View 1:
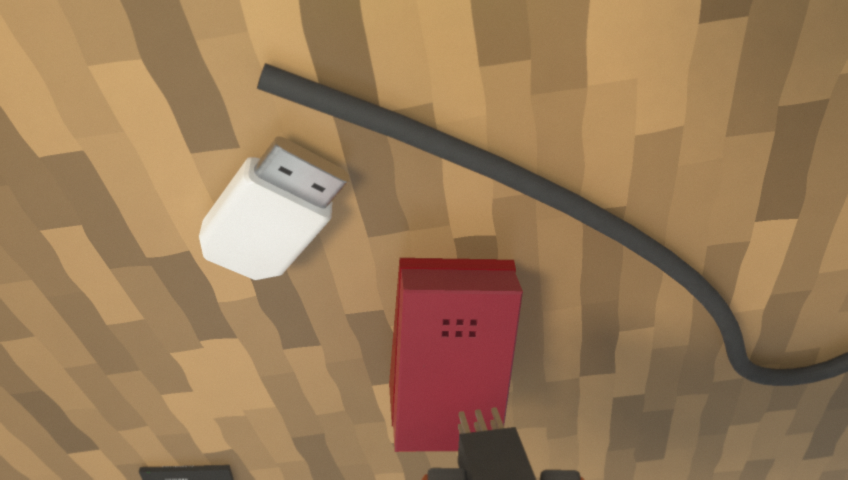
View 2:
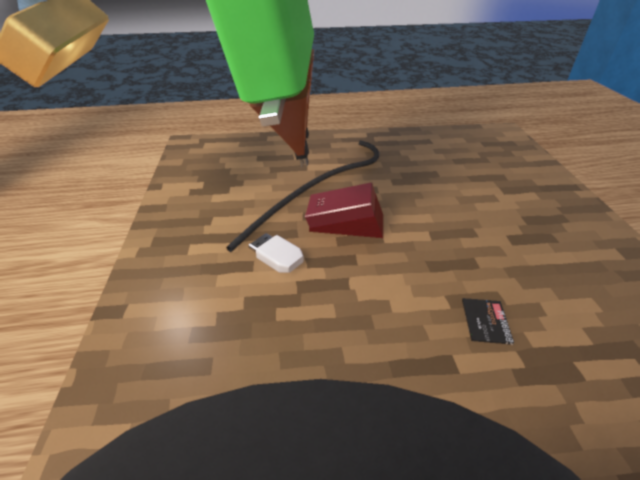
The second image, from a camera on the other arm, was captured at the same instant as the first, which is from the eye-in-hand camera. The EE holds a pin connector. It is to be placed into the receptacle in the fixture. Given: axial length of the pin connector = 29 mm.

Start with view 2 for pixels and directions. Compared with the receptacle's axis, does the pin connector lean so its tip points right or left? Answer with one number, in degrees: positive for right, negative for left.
-7.2
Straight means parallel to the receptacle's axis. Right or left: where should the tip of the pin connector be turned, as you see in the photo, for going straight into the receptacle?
right
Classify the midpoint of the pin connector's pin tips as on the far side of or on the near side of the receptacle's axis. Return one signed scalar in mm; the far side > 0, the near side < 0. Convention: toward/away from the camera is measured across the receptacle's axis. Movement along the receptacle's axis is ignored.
-1
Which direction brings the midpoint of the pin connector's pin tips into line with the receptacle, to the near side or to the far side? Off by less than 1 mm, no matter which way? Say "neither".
neither
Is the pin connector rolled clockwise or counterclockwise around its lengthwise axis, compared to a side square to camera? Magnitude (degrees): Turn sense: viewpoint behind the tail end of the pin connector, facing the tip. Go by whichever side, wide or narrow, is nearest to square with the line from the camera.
Hard to tell from this view: somewhere between 51.0° clockwise and 8.0° clockwise. A closer look or another angle would help.
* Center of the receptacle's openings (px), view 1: [459, 328]
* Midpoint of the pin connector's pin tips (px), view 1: [477, 417]
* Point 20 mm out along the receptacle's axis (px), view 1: [470, 376]
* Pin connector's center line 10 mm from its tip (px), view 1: [489, 454]
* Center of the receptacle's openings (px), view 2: [320, 202]
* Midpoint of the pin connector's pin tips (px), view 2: [305, 165]
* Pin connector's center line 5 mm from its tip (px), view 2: [303, 159]
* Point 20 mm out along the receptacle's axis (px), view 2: [312, 181]
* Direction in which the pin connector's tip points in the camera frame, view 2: [0.21, 0.83, 0.52]
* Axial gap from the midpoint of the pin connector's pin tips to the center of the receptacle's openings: 34 mm
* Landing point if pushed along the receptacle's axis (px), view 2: [320, 203]
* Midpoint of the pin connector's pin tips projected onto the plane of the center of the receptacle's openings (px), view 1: [457, 327]
